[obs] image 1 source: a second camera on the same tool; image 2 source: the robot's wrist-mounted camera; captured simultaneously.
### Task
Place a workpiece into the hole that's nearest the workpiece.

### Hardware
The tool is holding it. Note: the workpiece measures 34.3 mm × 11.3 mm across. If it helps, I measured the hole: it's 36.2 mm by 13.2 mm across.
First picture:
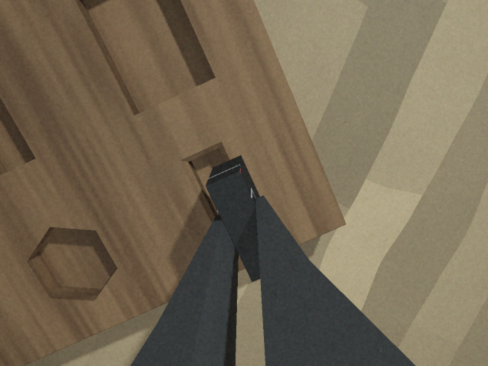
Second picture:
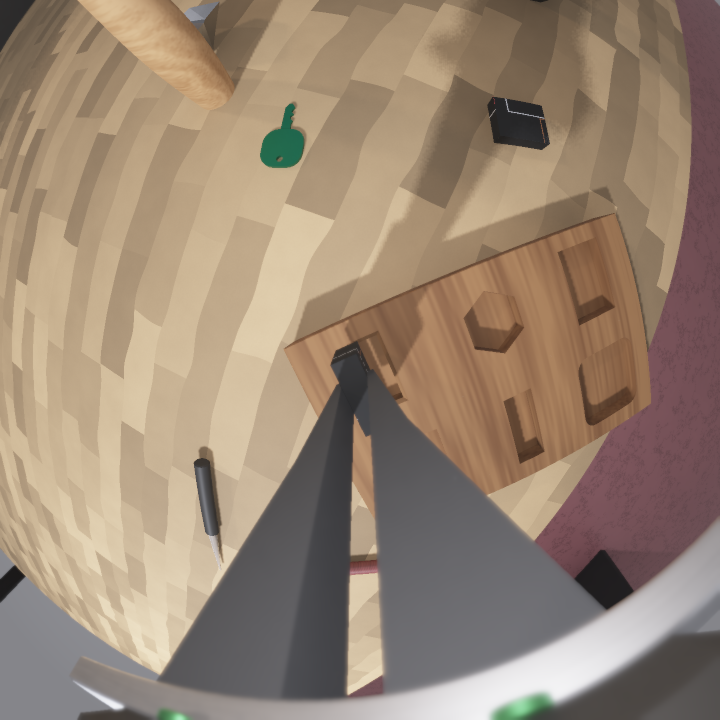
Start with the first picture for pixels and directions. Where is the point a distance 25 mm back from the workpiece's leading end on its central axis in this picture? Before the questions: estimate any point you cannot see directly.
[246, 223]

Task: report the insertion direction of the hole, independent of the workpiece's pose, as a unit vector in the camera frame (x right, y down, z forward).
[-0.05, -0.23, 0.97]

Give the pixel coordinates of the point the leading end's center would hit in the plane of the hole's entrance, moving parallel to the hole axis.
[245, 196]

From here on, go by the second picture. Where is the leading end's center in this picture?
[361, 377]

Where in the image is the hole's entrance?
[378, 372]

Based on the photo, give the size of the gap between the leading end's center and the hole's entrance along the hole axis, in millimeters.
8 mm

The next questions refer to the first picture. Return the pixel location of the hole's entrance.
[223, 197]

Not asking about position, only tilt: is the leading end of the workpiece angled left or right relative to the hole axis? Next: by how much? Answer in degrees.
right, 3°

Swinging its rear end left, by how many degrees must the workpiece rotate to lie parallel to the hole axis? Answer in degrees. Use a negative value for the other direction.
-3

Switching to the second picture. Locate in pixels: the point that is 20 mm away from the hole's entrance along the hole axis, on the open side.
[378, 384]

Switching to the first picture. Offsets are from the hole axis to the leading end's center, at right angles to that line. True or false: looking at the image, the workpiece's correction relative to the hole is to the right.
False

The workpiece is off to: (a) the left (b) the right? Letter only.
b

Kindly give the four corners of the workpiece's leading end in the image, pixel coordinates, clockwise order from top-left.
[212, 167], [241, 154], [278, 236], [251, 247]

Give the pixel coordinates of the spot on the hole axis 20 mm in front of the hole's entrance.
[222, 212]

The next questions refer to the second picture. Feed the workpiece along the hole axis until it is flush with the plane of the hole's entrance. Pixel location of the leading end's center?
[361, 372]

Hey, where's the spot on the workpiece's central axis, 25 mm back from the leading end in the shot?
[361, 393]

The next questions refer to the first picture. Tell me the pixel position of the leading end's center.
[246, 202]

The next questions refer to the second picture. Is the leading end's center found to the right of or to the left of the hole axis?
left

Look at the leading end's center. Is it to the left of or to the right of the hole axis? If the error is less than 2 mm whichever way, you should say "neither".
left

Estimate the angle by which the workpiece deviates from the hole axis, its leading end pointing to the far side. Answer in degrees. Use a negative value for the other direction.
0
